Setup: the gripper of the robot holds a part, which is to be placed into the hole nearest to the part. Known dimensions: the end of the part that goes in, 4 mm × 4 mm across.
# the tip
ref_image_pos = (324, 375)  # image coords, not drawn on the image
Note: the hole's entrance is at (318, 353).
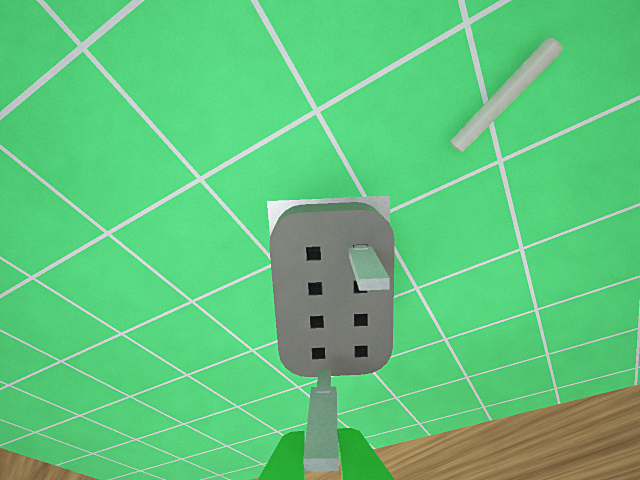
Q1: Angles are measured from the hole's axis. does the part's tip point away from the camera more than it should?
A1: yes
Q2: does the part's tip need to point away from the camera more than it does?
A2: no
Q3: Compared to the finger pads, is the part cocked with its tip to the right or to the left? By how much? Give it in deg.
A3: 4 degrees right
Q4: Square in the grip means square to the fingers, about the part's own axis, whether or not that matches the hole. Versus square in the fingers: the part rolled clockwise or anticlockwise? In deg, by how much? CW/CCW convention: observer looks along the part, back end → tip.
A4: 0 degrees
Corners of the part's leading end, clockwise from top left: (318, 369), (330, 369), (331, 381), (318, 381)
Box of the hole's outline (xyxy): [312, 347, 324, 358]
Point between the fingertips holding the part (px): (321, 434)
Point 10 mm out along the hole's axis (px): (318, 371)
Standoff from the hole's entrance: 11.9 mm
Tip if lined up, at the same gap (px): (319, 375)
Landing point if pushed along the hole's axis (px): (323, 353)
